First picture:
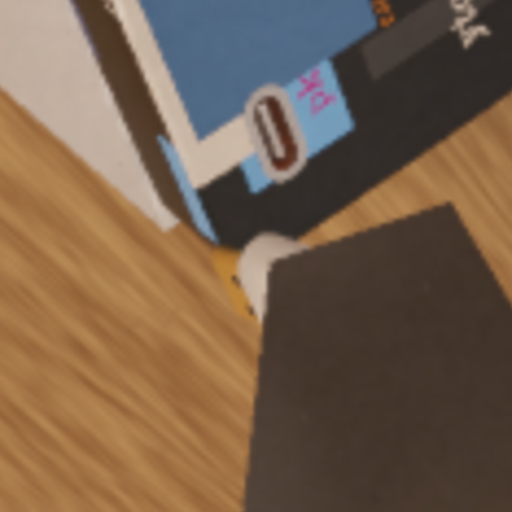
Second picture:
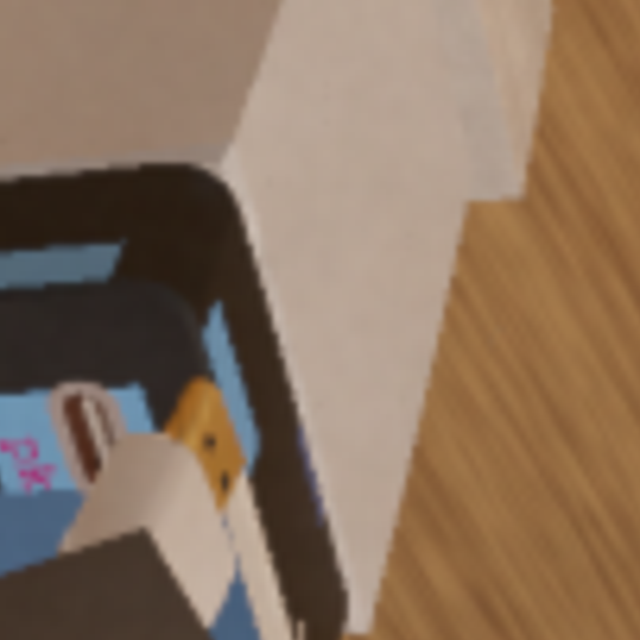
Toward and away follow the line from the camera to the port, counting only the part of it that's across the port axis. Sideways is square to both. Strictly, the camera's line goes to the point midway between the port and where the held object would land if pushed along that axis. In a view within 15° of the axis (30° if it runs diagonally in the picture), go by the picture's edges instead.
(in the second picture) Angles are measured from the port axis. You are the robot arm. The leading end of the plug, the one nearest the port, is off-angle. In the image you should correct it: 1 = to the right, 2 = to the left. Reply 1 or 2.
2
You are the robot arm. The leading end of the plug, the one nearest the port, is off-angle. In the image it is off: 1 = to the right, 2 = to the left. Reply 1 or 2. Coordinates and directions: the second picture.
1
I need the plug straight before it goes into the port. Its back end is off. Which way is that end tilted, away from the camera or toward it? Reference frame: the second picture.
Away from the camera.
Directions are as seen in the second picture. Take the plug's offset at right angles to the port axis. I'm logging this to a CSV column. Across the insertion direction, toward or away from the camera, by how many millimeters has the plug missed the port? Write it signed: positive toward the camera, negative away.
11.8
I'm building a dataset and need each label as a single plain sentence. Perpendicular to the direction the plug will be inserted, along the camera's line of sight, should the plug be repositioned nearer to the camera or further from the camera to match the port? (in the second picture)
It should be repositioned further from the camera.
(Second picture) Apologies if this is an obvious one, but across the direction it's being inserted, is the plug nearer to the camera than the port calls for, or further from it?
nearer
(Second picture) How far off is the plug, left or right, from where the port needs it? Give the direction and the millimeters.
7.2 mm right
